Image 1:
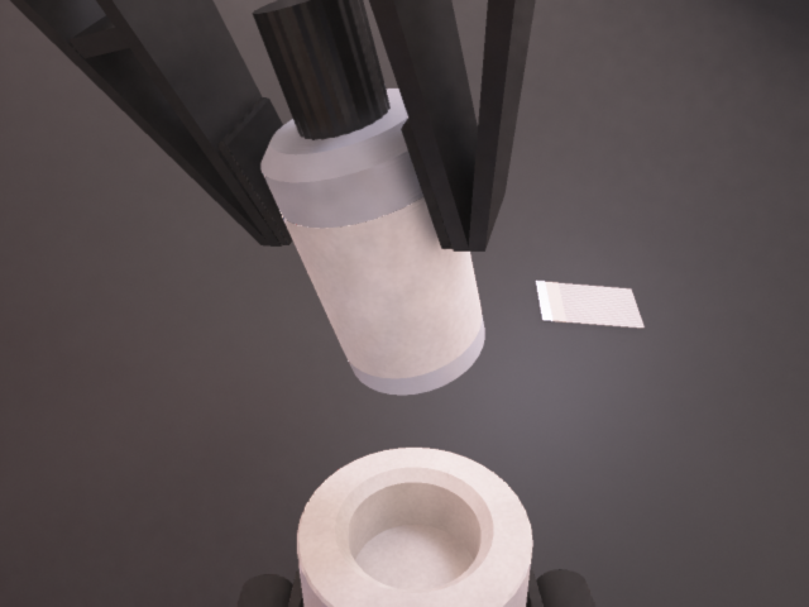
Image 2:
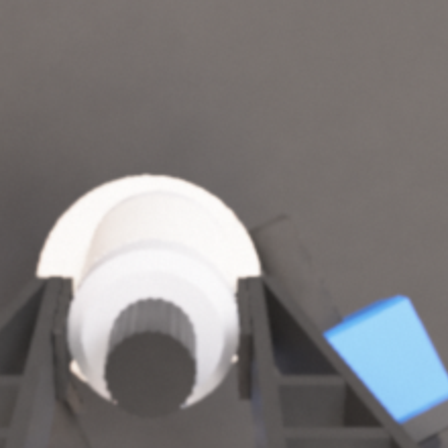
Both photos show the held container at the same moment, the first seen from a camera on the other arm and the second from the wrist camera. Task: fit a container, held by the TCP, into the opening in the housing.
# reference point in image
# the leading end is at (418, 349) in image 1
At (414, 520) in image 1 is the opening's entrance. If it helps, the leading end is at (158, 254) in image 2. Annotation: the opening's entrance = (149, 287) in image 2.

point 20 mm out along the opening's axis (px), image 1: (413, 425)
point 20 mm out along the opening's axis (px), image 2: (157, 280)
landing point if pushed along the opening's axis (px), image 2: (146, 268)

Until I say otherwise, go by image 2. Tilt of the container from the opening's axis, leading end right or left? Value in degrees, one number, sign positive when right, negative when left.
5

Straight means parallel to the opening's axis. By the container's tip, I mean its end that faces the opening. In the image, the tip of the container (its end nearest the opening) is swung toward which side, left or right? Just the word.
right
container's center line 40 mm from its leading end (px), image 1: (334, 88)
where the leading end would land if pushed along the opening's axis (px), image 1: (419, 506)
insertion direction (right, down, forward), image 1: [0.01, 0.93, 0.38]
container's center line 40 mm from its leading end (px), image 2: (152, 347)

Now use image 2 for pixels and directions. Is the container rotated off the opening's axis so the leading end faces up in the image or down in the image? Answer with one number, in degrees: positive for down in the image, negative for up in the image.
-21

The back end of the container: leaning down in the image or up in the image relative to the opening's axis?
down

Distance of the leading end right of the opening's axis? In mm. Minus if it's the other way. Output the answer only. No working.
-1

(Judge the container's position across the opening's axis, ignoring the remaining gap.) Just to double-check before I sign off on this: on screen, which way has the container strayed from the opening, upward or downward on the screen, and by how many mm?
Upward, 3 mm

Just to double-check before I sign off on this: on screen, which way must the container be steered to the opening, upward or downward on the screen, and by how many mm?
Downward, 3 mm
